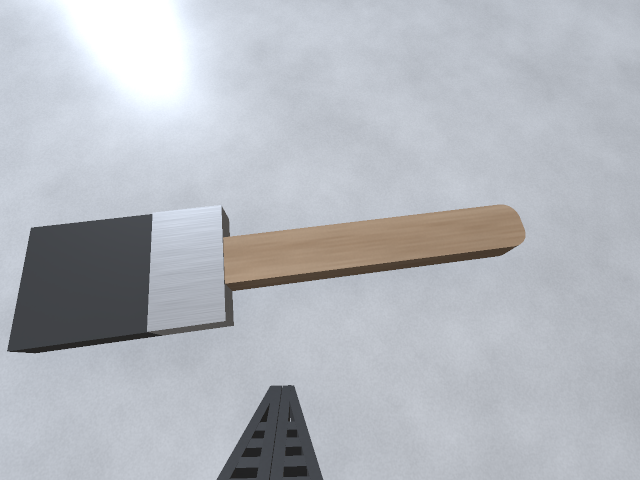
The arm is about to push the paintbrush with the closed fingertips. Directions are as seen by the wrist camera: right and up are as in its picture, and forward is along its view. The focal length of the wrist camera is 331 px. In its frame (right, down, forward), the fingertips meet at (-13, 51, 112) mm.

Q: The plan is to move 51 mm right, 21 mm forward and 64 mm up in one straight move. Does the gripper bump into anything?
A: Yes.
